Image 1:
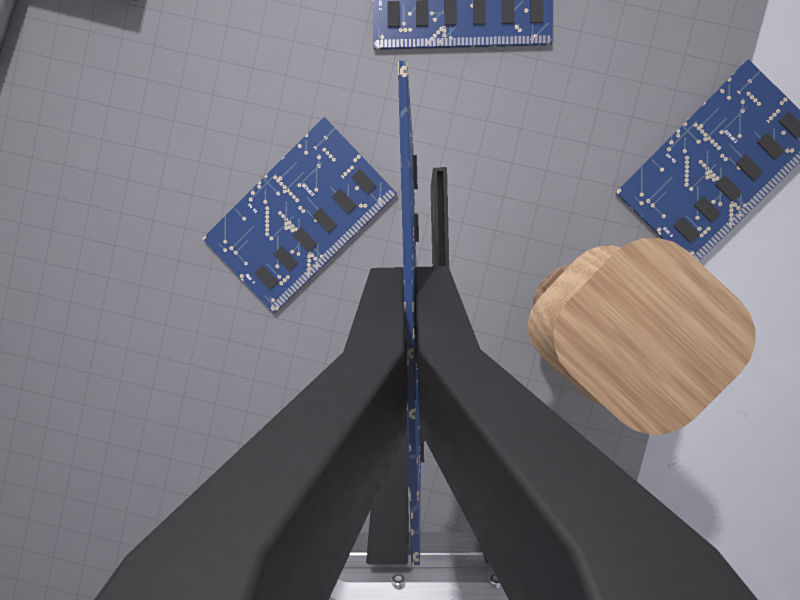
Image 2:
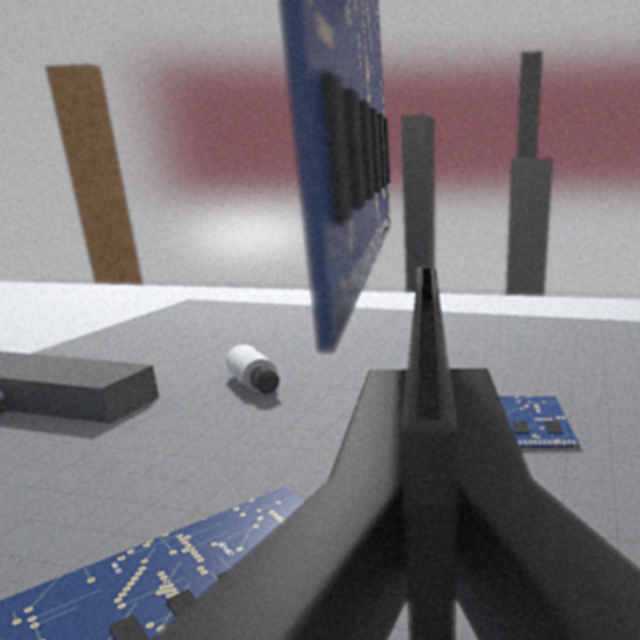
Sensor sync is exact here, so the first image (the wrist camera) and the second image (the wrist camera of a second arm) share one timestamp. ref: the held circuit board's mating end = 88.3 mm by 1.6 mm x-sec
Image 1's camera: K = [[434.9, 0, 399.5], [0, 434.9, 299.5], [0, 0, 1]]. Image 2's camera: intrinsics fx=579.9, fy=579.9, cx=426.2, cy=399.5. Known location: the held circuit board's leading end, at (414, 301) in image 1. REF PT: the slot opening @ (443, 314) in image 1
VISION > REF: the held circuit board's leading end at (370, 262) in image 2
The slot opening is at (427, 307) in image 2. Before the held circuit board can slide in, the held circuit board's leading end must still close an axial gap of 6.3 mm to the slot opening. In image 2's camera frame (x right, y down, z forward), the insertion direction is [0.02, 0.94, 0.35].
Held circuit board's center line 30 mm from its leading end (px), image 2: (355, 39)
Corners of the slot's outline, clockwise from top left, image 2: (422, 268), (431, 268), (440, 411), (417, 411)
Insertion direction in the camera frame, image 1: [0.04, -0.02, 1.00]
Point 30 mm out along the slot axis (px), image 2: (424, 86)
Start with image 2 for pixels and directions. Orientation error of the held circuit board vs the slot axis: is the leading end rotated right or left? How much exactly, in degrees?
Right, 0.9°
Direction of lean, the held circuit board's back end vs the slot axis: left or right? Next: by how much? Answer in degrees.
Left, 0.9°
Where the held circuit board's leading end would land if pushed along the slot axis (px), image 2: (372, 302)
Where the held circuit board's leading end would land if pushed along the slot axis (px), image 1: (414, 300)
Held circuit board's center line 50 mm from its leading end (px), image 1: (409, 320)
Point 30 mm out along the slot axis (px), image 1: (451, 321)
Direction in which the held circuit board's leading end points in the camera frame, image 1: [0.05, -0.07, 1.00]
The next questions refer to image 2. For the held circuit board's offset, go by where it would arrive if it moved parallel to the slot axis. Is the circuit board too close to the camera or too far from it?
Too far
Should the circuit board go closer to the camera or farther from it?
Closer
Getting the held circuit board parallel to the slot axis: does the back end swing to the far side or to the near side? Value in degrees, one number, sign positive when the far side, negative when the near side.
+2.5
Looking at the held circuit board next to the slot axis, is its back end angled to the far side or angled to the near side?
Near side
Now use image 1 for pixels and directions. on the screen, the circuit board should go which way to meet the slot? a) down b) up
a
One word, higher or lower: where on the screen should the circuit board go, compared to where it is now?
lower
